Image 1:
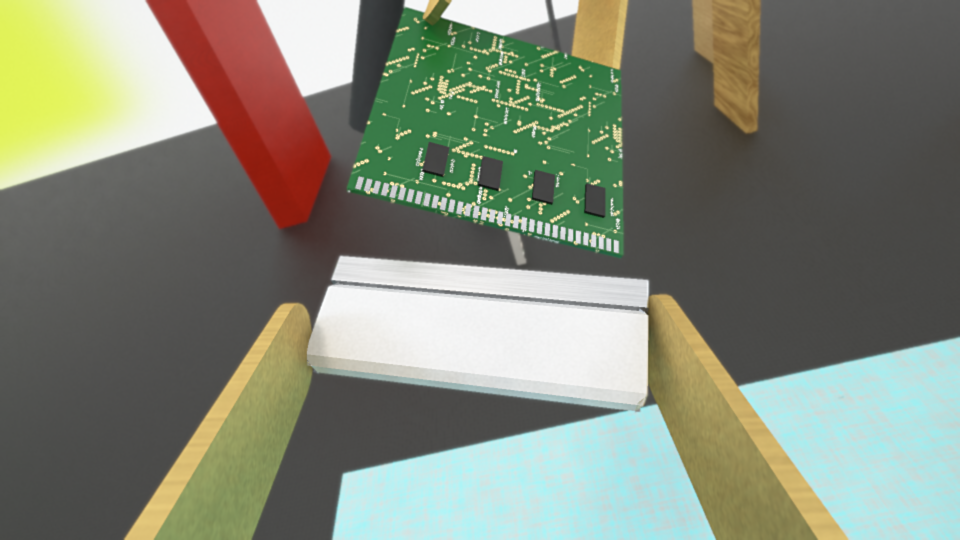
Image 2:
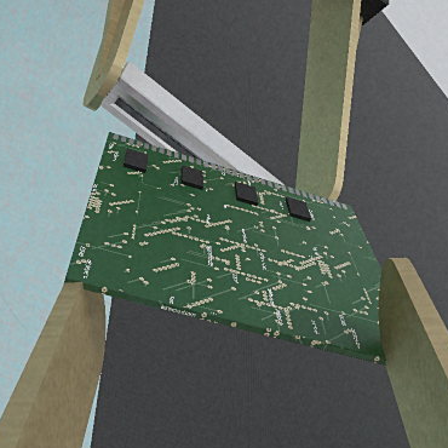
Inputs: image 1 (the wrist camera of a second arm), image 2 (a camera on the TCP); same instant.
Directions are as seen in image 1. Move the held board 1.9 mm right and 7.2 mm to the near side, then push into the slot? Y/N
No. That move goes the wrong way. Swing the held board's tail end 3° right, pivoting on its leading end. Turn it 21° clockwise, as seen from its tail end. Shift the held board 1.9 mm right and 7.2 mm to the far side. Then guide it straight in.

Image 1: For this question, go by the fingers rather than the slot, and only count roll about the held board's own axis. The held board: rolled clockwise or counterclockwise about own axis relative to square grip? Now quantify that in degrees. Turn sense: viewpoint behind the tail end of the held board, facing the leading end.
21° clockwise
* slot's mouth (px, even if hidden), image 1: (487, 275)
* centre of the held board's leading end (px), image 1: (489, 224)
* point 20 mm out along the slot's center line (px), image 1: (499, 211)
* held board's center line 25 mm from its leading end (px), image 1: (500, 148)
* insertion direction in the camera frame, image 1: [-0.17, 0.84, -0.52]
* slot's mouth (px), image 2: (215, 177)
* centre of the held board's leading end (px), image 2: (234, 172)
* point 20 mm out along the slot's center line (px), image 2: (215, 207)
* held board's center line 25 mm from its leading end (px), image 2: (240, 215)
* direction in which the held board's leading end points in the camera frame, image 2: [-0.07, -0.47, 0.88]
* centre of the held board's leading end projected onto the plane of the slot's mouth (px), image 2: (233, 159)
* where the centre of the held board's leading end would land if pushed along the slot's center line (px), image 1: (482, 258)

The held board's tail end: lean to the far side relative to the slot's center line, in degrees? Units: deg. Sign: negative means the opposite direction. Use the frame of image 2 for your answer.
1

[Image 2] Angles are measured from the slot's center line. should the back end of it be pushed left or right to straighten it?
left

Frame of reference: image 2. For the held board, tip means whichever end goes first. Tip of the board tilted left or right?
Left
